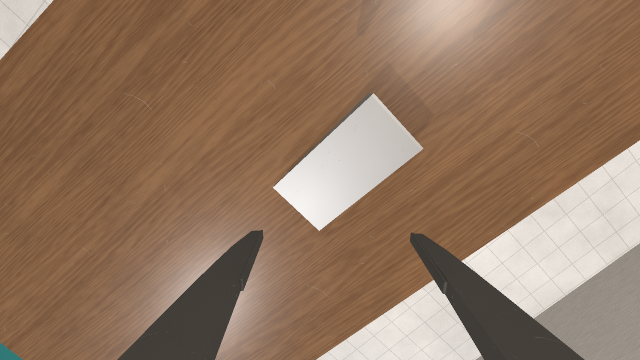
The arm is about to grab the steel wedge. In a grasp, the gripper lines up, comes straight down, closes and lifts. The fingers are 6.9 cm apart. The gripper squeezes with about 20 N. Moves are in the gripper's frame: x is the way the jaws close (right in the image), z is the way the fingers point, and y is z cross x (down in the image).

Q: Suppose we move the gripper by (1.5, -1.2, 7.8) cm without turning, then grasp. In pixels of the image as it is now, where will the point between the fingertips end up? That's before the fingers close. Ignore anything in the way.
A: (352, 171)

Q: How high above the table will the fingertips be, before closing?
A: 3.1 cm

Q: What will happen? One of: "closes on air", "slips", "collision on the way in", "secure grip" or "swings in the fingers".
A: closes on air
